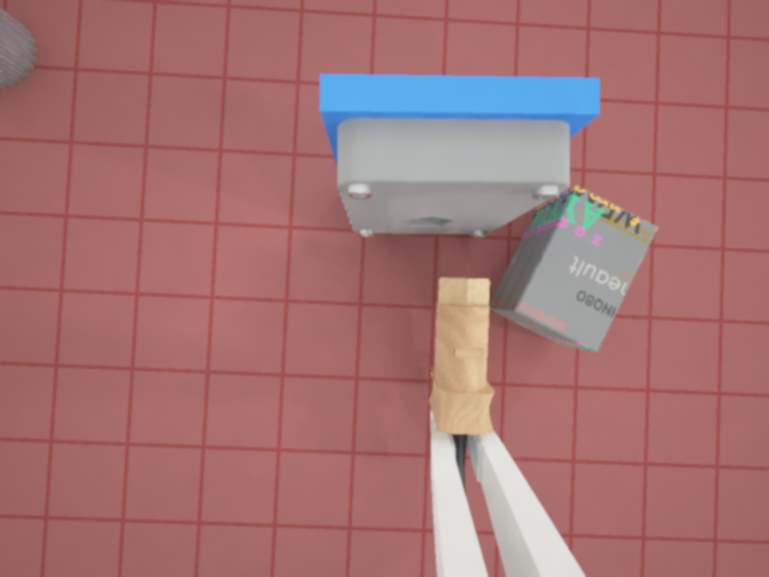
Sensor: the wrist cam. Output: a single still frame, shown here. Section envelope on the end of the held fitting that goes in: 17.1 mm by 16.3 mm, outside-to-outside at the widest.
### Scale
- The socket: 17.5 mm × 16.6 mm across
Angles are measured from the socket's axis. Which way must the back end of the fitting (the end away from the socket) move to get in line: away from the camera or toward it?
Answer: Toward it
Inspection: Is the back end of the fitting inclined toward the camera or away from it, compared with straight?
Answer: The back end is inclined 3° away from the camera.
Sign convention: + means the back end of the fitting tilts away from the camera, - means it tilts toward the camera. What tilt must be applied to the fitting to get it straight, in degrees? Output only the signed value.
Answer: -3
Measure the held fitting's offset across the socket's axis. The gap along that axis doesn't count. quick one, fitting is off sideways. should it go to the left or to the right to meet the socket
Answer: to the left
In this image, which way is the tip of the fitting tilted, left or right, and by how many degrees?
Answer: Right, 2 degrees
